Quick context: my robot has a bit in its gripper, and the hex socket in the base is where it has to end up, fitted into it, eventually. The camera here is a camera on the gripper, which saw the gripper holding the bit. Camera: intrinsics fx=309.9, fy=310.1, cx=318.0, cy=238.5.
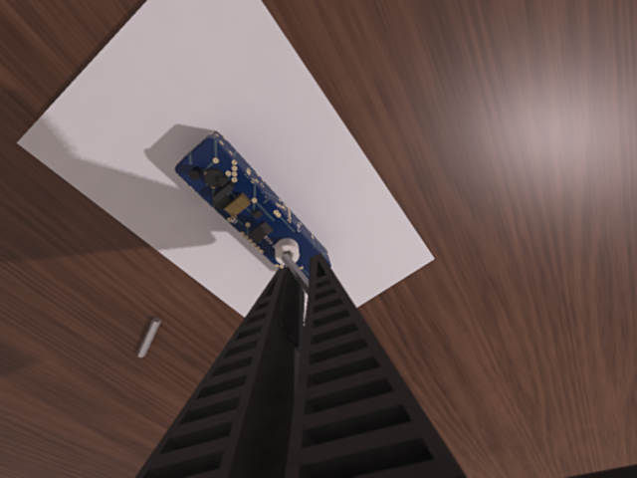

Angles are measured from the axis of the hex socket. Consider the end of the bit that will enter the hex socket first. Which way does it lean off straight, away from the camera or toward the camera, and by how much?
Away from the camera, 2°
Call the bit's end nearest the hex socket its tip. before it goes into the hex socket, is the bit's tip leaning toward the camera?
no
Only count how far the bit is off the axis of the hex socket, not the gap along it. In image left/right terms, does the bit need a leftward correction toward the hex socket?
No
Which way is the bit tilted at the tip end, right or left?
Left
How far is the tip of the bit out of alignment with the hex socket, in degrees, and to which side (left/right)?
20 degrees, left
